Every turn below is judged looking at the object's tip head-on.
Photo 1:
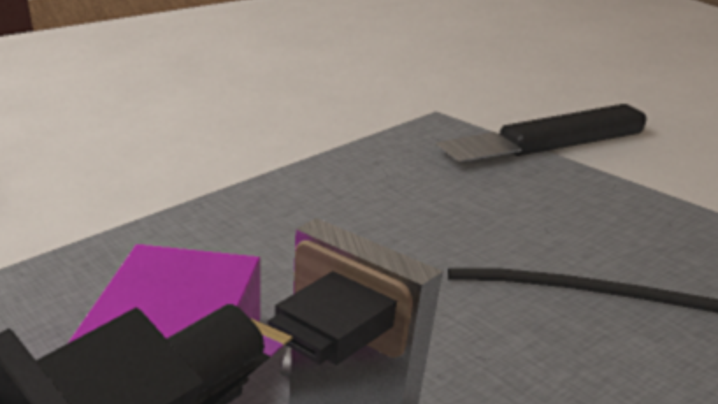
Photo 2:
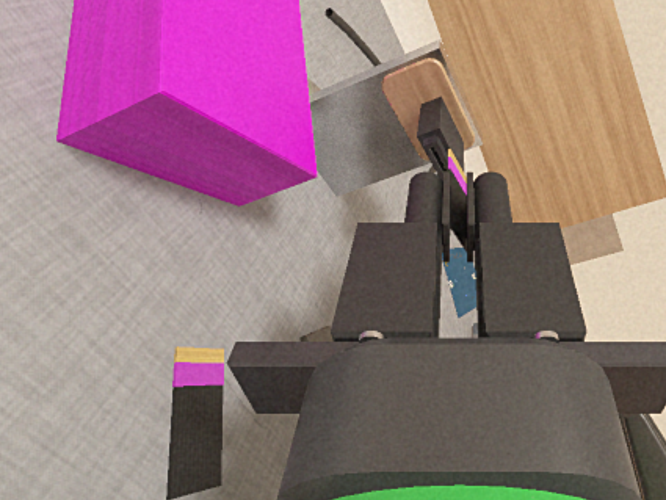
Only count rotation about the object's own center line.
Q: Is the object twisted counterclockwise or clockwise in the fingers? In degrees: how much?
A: clockwise, 23°
